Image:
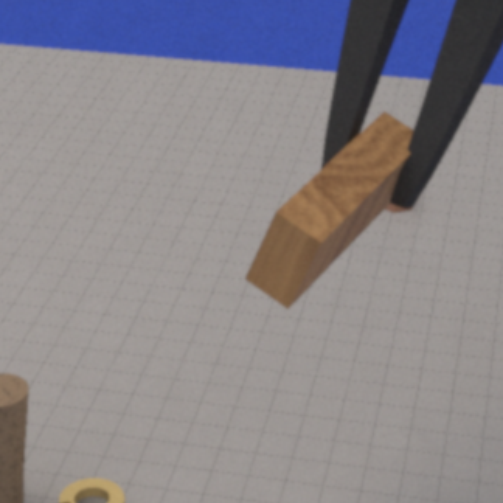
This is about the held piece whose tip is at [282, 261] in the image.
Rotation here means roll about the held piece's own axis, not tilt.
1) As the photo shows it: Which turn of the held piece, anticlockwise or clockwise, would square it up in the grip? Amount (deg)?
anticlockwise, 23 degrees
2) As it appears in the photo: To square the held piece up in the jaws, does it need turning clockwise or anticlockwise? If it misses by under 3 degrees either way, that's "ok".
anticlockwise
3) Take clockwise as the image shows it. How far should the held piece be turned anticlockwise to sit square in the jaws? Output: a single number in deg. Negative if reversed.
+23
